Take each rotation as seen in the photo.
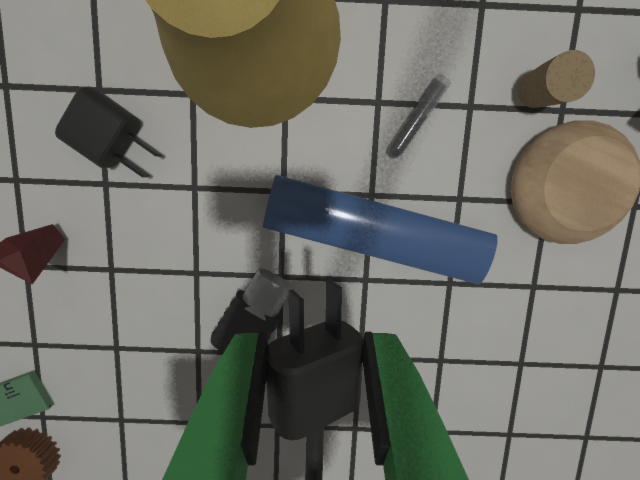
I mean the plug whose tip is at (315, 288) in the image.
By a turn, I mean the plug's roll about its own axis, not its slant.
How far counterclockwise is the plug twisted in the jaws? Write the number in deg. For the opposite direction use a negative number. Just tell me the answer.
31

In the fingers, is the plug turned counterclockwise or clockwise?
counterclockwise

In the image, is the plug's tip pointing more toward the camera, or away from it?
toward
